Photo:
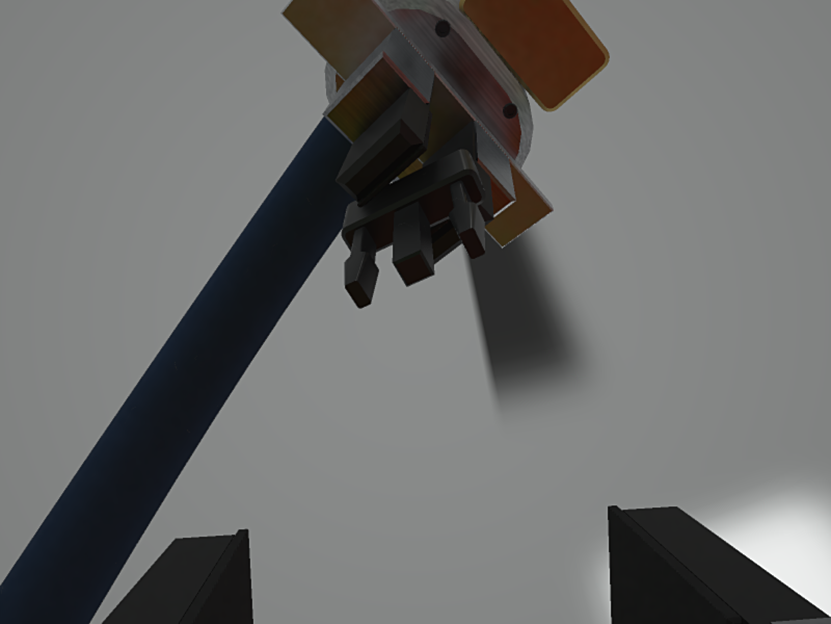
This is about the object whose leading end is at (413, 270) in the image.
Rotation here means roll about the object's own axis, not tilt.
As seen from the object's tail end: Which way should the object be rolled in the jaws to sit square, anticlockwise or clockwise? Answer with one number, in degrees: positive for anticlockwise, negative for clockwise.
-17
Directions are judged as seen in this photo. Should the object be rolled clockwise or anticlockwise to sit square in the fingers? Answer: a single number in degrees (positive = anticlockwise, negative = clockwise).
17
